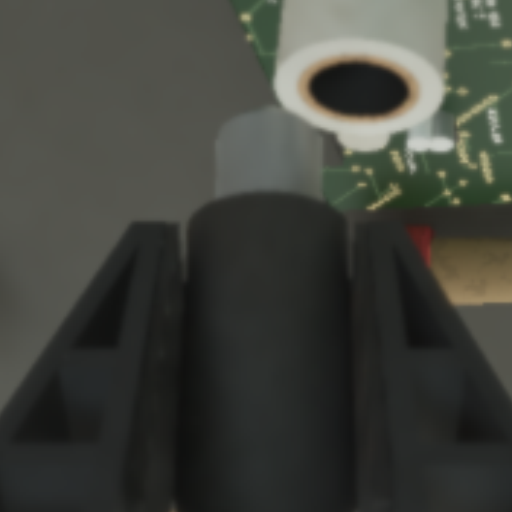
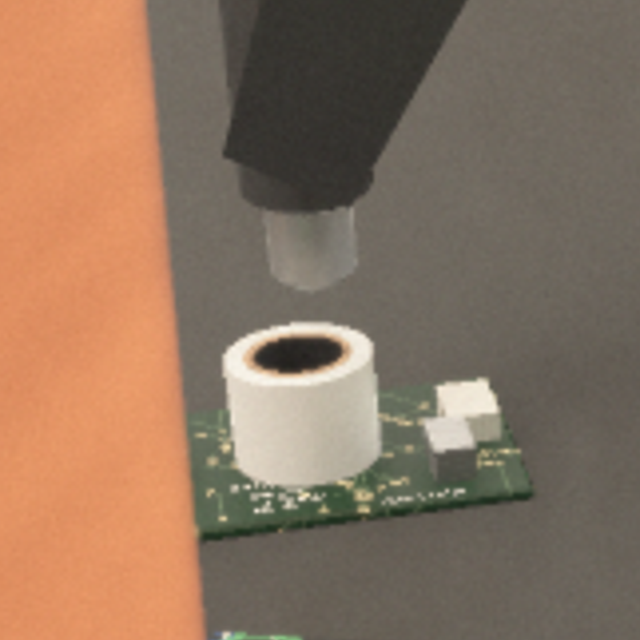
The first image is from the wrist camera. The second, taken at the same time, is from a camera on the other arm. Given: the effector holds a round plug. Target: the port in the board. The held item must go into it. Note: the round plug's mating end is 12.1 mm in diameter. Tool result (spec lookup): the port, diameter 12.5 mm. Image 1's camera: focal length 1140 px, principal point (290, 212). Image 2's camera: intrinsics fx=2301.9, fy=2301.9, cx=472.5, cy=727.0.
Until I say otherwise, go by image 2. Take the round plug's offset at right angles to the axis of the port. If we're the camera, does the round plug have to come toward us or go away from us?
toward us

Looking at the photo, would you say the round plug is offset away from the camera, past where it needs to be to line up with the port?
Yes

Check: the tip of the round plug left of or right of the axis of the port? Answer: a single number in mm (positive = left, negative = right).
-3.3

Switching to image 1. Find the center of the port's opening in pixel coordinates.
(358, 90)

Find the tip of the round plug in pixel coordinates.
(269, 126)

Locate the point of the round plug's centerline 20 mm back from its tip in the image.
(267, 280)

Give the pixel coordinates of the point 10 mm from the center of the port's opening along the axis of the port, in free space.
(353, 161)

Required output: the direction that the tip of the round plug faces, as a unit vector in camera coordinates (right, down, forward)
[0.00, -0.87, 0.49]

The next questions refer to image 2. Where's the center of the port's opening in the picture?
(298, 354)

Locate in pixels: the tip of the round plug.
(314, 276)

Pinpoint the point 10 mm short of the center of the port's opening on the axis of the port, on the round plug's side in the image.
(290, 285)

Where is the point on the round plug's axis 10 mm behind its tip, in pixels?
(308, 210)

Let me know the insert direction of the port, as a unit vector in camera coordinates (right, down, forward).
[0.06, 0.83, 0.55]

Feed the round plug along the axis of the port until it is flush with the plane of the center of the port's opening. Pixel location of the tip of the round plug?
(319, 323)

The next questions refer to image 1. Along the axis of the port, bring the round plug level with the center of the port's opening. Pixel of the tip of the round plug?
(275, 77)

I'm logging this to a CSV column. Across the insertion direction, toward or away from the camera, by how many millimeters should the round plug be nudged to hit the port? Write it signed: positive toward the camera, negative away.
-1.1

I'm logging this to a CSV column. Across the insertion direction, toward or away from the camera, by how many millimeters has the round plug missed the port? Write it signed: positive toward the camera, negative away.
1.1

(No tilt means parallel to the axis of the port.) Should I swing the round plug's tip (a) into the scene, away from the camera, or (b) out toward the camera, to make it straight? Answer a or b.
b
